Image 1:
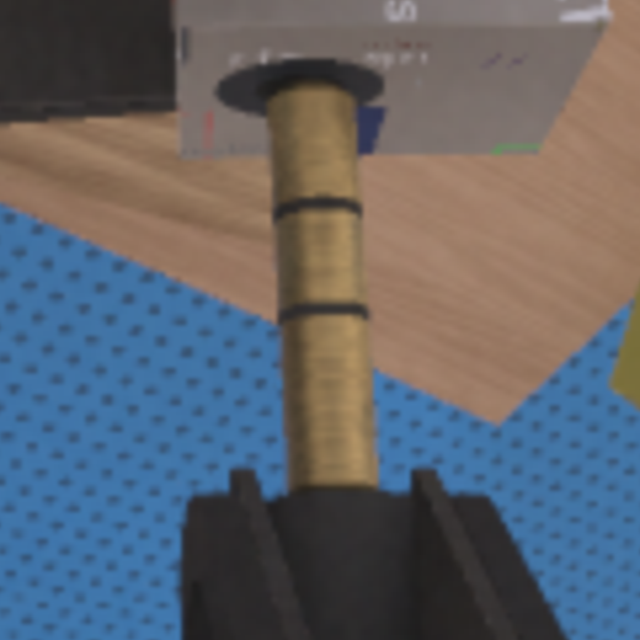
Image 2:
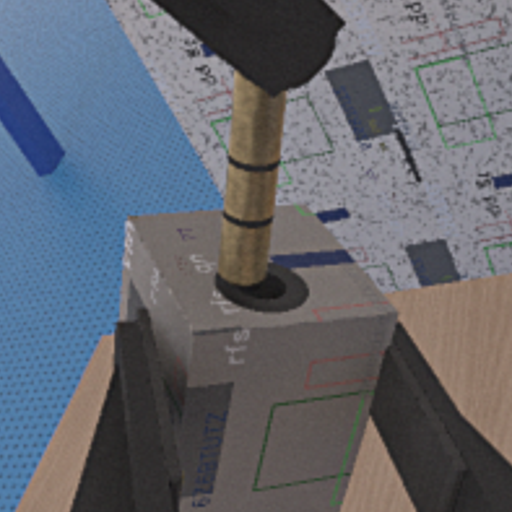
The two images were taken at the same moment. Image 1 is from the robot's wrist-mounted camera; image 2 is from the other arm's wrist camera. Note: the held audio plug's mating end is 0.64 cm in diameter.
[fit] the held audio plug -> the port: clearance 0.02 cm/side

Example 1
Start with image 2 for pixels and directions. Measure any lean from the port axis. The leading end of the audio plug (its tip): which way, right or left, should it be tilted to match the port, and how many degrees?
Left, 2°
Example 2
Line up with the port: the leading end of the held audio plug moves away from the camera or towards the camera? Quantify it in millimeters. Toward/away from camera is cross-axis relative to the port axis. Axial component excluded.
0.9 mm away
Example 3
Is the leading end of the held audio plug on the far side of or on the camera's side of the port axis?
Camera's side
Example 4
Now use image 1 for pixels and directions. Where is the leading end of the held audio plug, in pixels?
[309, 92]
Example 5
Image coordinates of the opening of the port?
[299, 89]
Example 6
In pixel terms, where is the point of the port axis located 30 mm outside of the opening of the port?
[317, 495]
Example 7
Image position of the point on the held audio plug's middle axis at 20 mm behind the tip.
[326, 362]
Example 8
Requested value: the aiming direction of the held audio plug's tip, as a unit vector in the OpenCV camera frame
[0.00, -0.98, 0.21]
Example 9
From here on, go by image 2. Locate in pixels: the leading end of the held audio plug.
[241, 277]
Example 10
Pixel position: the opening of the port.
[261, 285]
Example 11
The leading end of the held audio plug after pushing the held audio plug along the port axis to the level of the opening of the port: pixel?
[240, 285]
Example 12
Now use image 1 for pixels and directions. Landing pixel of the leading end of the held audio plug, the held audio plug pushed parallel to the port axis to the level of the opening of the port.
[308, 75]
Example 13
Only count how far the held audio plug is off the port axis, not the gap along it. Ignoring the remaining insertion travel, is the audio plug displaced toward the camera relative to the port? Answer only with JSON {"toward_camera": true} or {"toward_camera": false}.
{"toward_camera": true}
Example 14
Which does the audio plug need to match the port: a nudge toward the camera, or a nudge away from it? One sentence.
It needs a nudge away from the camera.
